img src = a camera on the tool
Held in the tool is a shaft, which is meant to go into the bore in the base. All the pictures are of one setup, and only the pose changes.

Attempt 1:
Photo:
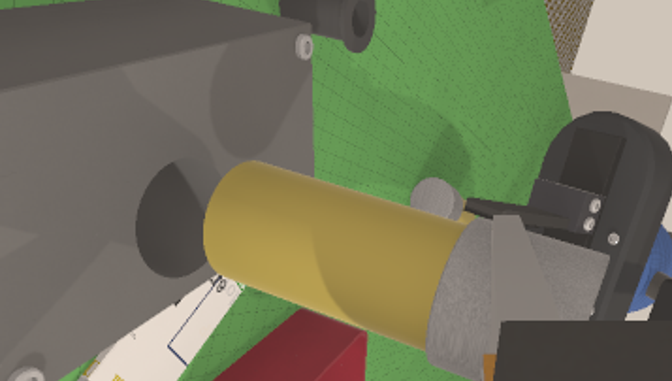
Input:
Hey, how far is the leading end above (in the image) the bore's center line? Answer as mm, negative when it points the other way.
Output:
4.5

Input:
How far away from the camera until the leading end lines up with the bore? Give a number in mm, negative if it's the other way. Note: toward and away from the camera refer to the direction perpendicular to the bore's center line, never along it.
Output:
-0.8

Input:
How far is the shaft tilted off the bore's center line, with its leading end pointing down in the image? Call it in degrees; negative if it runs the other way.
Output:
0.0

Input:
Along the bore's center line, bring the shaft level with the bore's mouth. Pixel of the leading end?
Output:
(193, 203)

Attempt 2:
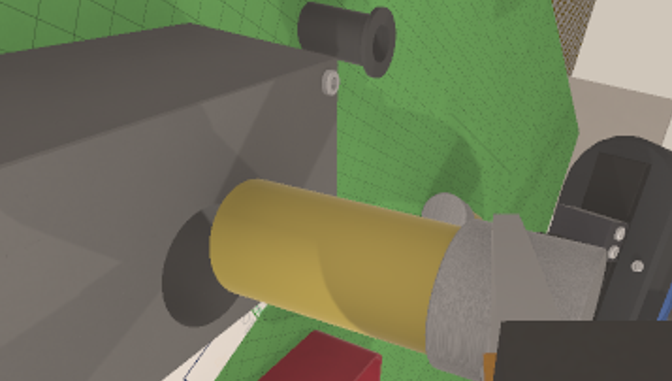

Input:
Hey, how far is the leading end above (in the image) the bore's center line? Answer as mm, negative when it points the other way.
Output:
10.4

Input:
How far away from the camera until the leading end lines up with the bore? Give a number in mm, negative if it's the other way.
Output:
-7.2

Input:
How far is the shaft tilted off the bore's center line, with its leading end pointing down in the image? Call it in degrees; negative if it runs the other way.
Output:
2.8

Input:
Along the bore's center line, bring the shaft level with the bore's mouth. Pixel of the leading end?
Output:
(242, 234)

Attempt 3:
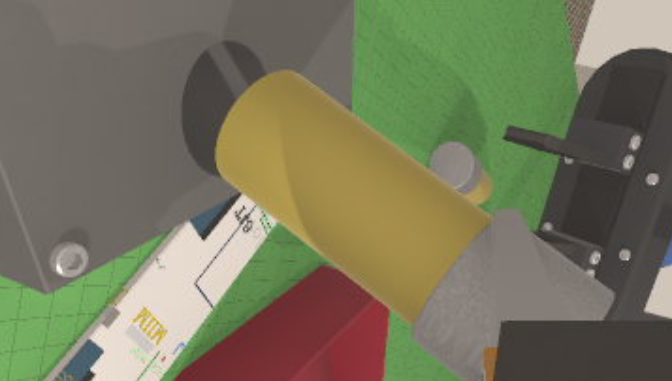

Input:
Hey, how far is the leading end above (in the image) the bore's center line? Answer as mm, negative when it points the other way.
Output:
-1.8

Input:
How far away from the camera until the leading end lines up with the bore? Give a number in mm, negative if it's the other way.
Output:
2.0

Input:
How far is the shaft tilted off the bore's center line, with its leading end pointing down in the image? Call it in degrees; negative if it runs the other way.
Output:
-19.5

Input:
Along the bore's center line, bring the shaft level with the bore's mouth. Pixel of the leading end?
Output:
(223, 118)

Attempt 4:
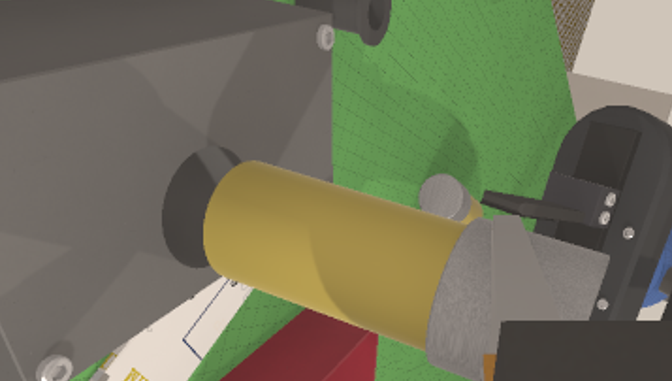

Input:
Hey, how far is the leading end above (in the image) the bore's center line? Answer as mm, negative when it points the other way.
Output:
0.0

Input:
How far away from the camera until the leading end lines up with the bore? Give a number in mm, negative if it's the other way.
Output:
0.0

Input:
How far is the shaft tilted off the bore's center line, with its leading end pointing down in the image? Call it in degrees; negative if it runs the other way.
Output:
0.0

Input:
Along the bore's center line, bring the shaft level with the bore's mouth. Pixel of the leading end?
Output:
(210, 209)

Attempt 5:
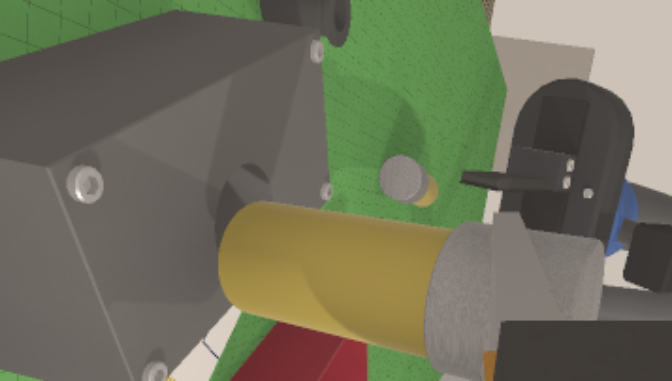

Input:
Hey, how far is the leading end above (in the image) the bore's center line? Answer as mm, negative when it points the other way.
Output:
-9.8

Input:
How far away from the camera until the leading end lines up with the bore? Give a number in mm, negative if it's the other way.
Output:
11.5

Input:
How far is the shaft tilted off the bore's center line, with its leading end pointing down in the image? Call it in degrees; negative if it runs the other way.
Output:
0.7

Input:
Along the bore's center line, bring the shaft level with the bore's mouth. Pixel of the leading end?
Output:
(219, 249)

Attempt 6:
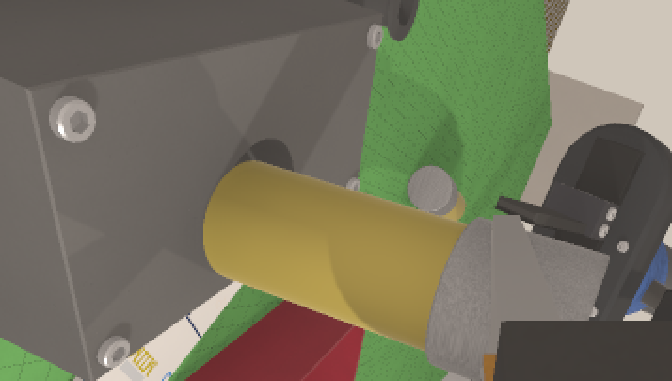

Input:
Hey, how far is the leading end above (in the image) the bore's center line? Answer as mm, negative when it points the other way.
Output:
-6.5

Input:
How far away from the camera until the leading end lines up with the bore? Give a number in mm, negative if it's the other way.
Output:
4.9

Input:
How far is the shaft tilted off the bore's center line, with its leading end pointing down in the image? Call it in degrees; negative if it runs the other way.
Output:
4.5

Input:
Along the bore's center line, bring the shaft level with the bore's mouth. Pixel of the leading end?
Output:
(239, 218)

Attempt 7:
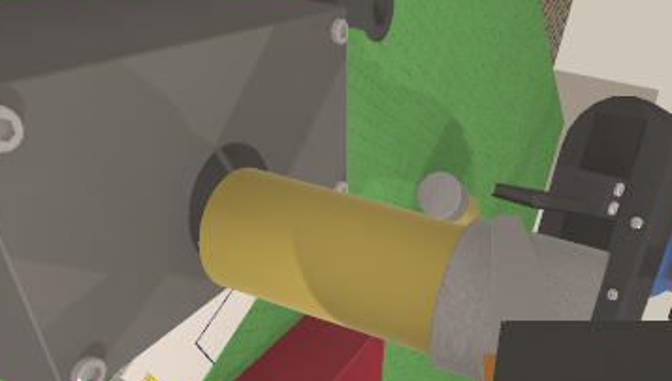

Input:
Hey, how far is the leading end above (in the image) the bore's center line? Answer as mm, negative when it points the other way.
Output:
-4.7

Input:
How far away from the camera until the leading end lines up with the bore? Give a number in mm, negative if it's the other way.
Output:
1.5

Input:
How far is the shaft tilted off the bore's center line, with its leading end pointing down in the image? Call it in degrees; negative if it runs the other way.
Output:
0.0

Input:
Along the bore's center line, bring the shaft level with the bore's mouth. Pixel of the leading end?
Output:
(225, 223)

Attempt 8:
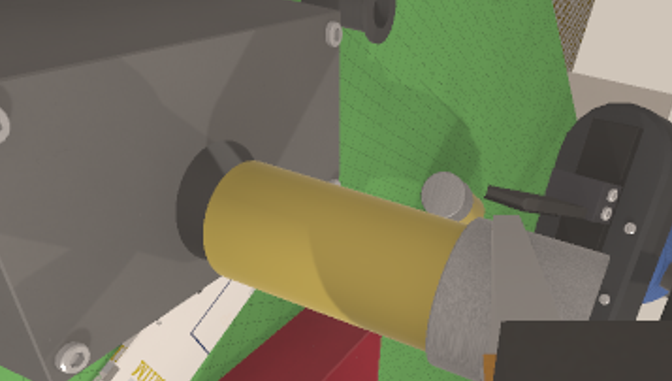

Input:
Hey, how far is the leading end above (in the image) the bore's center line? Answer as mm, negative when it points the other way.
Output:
-2.7

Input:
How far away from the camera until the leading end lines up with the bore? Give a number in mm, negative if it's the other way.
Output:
3.4

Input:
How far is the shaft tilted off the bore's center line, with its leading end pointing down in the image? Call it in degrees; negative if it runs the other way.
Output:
0.0

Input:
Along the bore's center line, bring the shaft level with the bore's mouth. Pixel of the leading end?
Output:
(210, 209)
